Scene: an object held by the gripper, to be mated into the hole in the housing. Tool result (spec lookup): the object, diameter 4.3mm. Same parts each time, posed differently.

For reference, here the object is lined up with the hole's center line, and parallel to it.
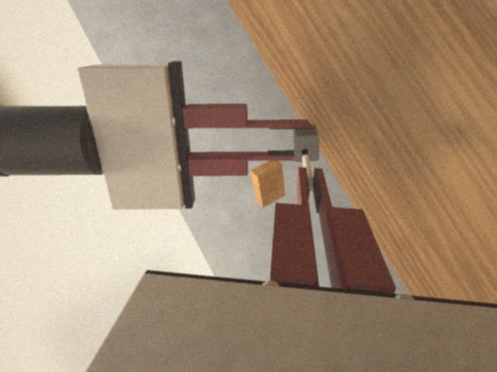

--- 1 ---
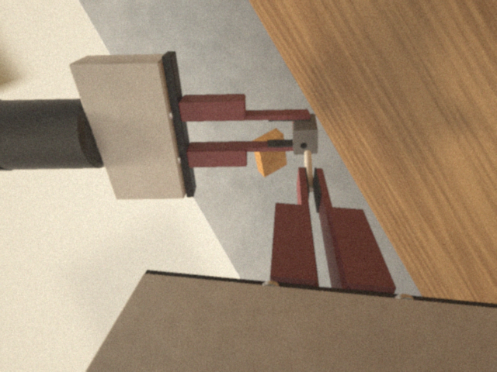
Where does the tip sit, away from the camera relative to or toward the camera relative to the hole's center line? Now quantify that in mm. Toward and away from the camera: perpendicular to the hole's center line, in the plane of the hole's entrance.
0.6 mm toward
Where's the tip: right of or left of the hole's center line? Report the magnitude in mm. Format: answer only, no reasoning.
2.2 mm right
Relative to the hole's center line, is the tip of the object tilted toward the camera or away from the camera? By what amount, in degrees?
2.7 degrees away
